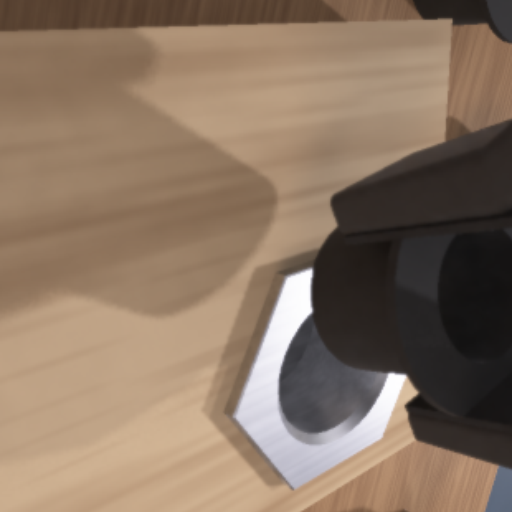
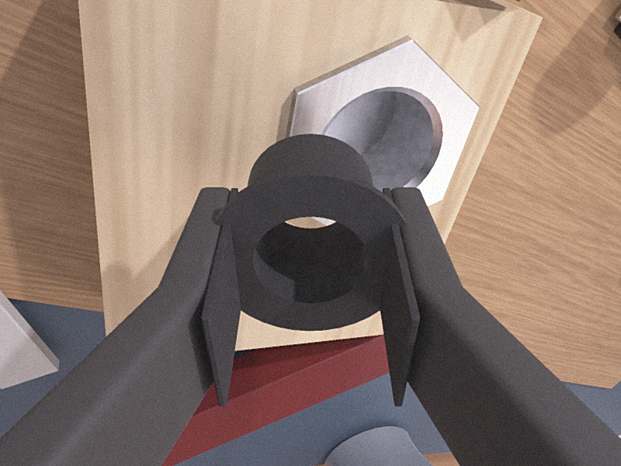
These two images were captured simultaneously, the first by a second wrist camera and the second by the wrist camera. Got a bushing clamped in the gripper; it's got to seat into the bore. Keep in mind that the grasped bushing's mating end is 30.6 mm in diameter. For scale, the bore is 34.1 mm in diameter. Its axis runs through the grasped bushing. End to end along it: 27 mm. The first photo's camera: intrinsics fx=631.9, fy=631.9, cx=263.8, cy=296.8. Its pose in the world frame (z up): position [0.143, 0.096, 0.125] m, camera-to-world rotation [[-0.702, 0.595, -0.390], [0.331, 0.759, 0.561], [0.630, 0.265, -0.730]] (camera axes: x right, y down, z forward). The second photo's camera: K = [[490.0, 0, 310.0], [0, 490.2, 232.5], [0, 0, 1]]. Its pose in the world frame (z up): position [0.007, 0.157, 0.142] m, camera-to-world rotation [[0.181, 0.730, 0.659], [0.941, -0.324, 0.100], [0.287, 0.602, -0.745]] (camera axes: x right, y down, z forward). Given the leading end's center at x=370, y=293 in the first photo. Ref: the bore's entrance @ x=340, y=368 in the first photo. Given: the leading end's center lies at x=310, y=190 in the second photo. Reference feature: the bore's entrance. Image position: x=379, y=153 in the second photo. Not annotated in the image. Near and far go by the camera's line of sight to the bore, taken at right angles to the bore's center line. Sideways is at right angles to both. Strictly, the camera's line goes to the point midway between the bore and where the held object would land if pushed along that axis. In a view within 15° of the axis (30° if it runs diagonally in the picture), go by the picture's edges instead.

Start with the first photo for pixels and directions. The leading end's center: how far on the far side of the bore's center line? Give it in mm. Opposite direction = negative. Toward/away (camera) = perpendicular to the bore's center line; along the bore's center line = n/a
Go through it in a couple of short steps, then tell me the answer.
The first photo: leading end at x=370, y=293, bore at x=340, y=368
The second photo: leading end at x=310, y=190, bore at x=379, y=153
Let g be the gap along the axis, d the offset away from the first photo's camera, and s the offset downward in the first photo
s ≈ -17.2 mm
In the first photo it looks -1.0 mm out along the axis: 0.79 g + 0.61 d + 0.05 s = -1.0
In the second photo it looks -18.4 mm across the axis (right is positive): 0.99 d + 0.14 s = -18.4
Solving: g = 12.3 mm, d = -16.2 mm
Answer: -16.2

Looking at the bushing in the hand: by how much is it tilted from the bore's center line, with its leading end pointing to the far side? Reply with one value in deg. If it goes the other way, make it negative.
11

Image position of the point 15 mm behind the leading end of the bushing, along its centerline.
x=429, y=292

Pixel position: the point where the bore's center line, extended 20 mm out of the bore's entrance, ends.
x=410, y=401

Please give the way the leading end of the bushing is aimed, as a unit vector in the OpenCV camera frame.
[-0.56, 0.00, 0.83]

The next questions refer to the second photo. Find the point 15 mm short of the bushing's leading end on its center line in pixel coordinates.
x=310, y=227

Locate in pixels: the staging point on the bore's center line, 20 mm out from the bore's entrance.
x=412, y=193

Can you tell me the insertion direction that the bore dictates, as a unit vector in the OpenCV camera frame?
[-0.29, -0.60, 0.75]

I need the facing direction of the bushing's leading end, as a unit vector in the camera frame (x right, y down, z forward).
[0.00, -0.62, 0.79]

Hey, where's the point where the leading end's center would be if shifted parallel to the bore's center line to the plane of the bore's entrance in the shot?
x=297, y=165

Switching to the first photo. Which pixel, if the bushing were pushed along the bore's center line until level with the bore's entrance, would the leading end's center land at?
x=326, y=277
